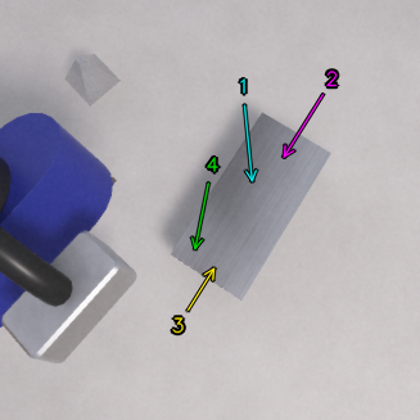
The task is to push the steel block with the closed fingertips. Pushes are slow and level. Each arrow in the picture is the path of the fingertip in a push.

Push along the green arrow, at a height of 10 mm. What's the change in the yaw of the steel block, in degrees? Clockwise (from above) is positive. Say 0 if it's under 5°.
-10
